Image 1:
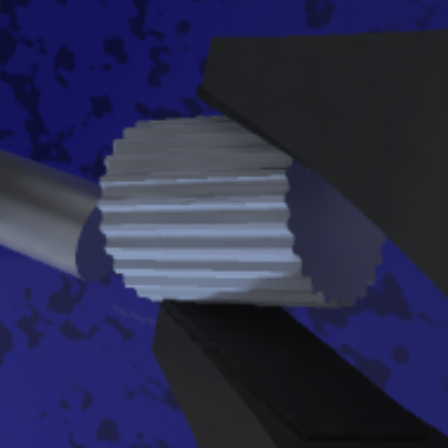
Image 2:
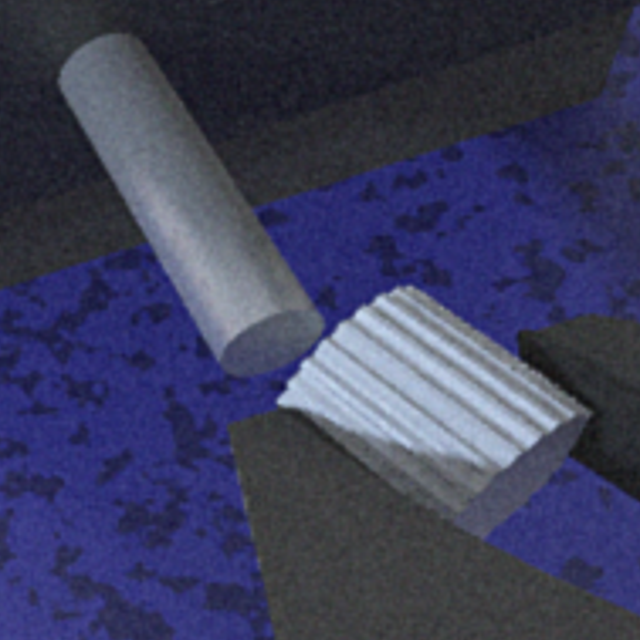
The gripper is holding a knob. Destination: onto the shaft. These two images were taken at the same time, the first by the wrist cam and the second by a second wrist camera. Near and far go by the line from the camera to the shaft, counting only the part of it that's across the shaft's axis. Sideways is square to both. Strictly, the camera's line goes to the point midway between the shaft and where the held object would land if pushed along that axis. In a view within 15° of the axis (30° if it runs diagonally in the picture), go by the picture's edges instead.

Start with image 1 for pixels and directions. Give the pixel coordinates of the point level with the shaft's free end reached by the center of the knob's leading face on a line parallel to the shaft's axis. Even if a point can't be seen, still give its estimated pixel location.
x=111, y=195
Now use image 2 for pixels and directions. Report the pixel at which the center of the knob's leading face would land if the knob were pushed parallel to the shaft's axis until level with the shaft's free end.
x=321, y=326
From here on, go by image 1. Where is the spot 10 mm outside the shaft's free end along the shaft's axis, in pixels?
x=208, y=277
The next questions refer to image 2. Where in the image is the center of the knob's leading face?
x=345, y=362
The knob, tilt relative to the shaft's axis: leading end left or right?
left
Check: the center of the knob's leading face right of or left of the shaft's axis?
right
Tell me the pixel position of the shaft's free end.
x=271, y=343
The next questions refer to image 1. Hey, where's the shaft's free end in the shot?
x=105, y=237
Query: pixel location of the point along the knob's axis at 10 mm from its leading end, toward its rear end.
x=264, y=208
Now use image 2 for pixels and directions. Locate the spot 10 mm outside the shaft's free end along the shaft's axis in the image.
x=328, y=436
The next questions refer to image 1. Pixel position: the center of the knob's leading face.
x=152, y=210
